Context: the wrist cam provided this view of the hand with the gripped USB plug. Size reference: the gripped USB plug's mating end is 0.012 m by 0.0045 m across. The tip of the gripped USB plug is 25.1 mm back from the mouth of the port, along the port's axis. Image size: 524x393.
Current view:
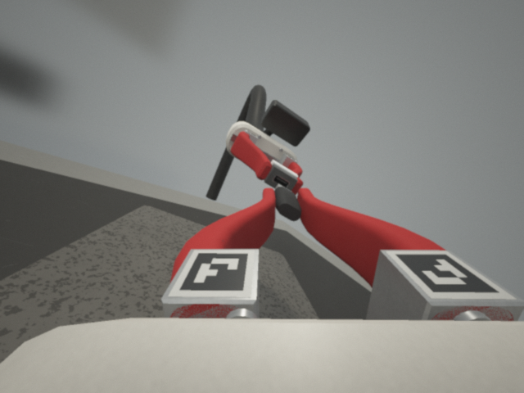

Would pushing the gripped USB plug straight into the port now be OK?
Yes. It's lined up and straight, so slide it straight in.
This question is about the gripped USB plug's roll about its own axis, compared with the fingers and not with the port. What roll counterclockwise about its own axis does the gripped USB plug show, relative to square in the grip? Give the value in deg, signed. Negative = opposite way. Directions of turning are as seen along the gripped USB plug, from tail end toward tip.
-31
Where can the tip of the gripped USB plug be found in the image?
(283, 190)
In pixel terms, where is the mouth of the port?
(281, 181)
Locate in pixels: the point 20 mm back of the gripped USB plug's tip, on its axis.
(286, 199)
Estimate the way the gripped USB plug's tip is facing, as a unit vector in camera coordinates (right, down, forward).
[0.02, -0.31, 0.95]
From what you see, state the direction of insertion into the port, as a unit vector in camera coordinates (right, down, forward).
[0.02, -0.32, 0.95]
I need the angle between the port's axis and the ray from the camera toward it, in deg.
15
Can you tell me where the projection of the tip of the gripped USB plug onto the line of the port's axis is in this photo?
(283, 190)
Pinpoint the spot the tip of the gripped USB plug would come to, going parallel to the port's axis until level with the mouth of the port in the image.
(281, 181)
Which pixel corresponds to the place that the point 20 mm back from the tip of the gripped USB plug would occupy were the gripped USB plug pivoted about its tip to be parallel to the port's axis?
(286, 199)
